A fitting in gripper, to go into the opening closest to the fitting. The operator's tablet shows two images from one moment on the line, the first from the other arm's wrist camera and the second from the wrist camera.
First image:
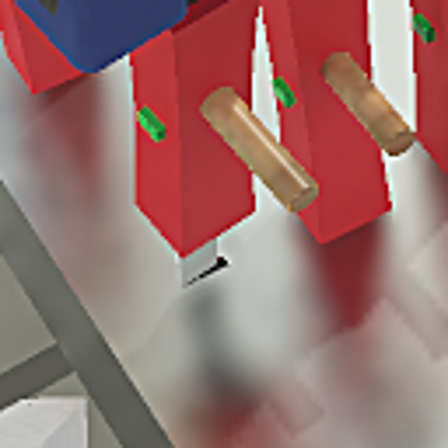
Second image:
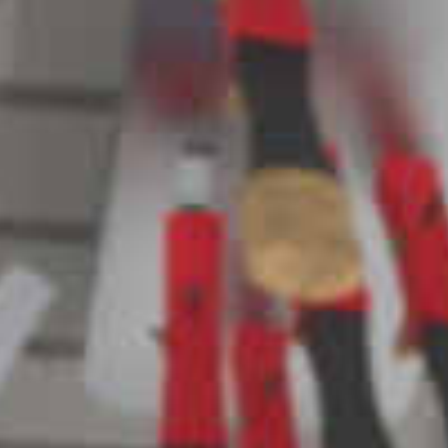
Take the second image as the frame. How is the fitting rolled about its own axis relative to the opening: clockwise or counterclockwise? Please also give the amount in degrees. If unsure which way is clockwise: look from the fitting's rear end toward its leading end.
Counterclockwise, 9°
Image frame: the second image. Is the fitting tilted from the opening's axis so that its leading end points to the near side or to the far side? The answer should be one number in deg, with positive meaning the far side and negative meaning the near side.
-14
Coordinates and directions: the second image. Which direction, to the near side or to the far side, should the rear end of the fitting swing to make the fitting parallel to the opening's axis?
Near side
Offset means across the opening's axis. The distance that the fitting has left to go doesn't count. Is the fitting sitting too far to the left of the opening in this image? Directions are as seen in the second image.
Yes
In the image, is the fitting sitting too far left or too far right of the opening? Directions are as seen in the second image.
Left
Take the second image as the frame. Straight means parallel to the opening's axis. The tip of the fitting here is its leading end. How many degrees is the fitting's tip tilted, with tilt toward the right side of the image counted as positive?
2°
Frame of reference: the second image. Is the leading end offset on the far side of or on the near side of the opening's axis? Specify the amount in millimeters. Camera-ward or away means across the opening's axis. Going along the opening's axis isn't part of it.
Far side, 0.8 mm
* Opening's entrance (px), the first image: (203, 270)
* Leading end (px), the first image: (197, 272)
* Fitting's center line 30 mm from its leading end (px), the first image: (191, 74)
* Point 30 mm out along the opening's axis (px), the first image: (147, 6)
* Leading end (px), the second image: (192, 162)
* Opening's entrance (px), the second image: (201, 149)
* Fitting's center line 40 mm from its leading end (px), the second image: (192, 445)
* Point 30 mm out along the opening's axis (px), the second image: (212, 302)
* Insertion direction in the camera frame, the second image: [-0.03, -0.61, 0.79]
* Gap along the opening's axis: 1.4 mm
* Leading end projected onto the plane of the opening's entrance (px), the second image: (192, 156)
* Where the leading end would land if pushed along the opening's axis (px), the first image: (199, 283)
